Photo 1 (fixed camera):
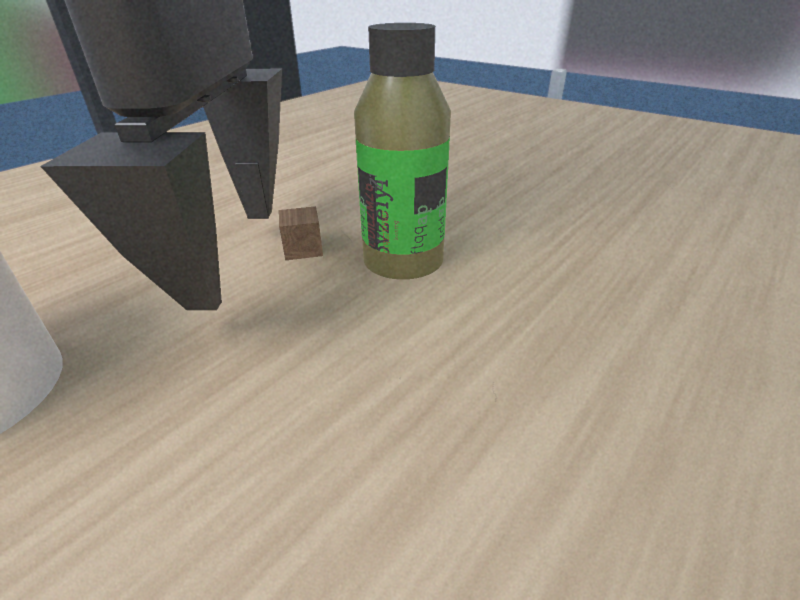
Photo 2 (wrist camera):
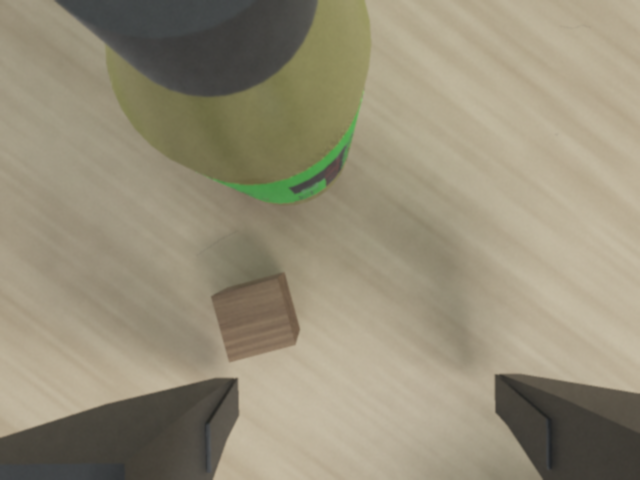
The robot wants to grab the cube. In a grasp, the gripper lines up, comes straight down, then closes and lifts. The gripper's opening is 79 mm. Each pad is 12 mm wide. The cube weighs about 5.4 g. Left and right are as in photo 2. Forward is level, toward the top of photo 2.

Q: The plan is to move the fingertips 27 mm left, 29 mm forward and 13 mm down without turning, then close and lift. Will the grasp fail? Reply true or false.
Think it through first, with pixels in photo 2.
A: Open fingertips: [169, 298] and [400, 293]
Their height above the table: 3 mm
Way in: clear.
The fingers overlap it by 18 mm from their tips.
Width at the pads: 21 mm
Once gripped, the pads press on it head-on.
Weight: about 5.4 g
Center of mass: [258, 314], 6 mm horizontally from the middle of where it's gripped
The pads can hold that.
Answer: false
